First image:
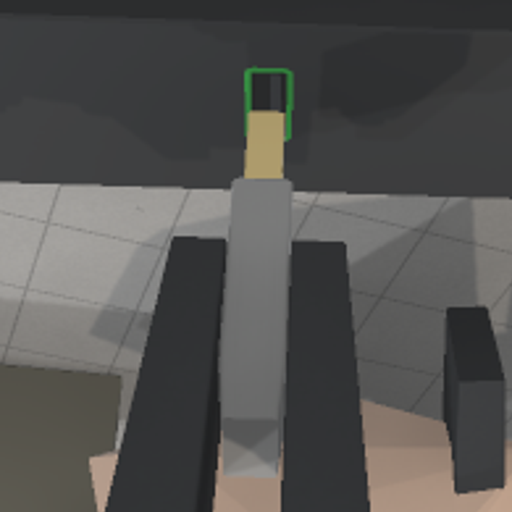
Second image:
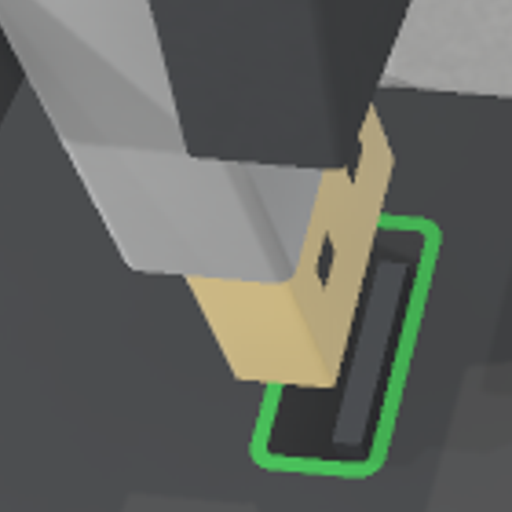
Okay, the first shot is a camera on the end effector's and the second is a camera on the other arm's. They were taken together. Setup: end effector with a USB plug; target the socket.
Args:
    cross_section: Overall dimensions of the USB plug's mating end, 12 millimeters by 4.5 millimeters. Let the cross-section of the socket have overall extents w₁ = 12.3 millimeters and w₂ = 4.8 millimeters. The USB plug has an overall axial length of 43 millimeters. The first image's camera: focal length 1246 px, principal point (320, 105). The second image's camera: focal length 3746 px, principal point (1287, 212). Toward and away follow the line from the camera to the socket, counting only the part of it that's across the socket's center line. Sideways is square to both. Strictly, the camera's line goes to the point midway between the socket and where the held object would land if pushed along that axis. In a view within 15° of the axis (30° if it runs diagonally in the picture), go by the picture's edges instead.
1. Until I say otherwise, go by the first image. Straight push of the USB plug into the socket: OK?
Yes. It's lined up and straight, so guide it straight in.
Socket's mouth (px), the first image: (268, 105)
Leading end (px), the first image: (266, 142)
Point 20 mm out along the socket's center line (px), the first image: (261, 224)
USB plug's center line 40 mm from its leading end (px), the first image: (251, 423)
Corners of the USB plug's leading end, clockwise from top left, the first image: (248, 109), (284, 111), (283, 173), (249, 172)
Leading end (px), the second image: (316, 267)
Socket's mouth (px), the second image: (347, 341)
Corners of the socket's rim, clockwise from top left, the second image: (327, 222), (427, 232), (368, 464), (264, 454)
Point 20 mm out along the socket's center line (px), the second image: (246, 110)
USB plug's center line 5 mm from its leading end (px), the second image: (292, 211)
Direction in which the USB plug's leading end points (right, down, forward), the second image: [-0.01, 0.50, 0.86]
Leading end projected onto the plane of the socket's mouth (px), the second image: (348, 340)
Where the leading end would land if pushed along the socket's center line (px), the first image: (268, 104)
